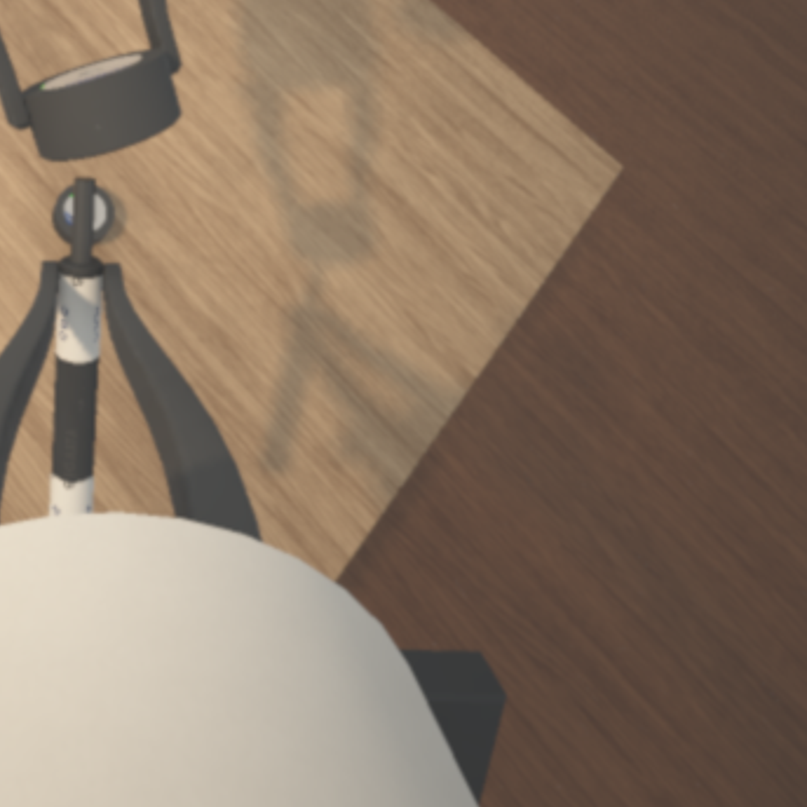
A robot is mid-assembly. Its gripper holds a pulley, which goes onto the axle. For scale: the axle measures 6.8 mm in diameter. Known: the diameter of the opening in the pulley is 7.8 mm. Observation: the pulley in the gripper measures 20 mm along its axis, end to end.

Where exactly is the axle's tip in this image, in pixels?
(84, 178)

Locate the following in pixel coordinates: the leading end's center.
(110, 134)

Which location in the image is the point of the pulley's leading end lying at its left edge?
(39, 154)

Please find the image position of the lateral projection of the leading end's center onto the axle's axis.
(86, 134)

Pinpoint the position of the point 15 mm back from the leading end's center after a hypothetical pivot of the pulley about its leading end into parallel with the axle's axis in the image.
(112, 84)

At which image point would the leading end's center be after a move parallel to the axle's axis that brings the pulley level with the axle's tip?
(108, 178)

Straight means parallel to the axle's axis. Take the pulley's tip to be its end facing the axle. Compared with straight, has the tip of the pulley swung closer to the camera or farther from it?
farther

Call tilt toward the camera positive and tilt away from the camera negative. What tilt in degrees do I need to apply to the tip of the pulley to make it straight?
+6°

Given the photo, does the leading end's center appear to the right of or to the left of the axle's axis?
Right

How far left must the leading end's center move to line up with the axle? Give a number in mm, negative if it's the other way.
6.9

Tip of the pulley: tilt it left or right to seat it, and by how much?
Left by 19°

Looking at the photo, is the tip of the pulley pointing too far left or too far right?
It's pointing too far right.

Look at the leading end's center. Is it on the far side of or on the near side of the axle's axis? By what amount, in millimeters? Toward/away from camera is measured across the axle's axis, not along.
Unclear from this view: somewhere between 6.0 mm to the near side and 9.0 mm to the far side. A closer look or another angle would help.

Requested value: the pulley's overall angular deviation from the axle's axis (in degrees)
20°
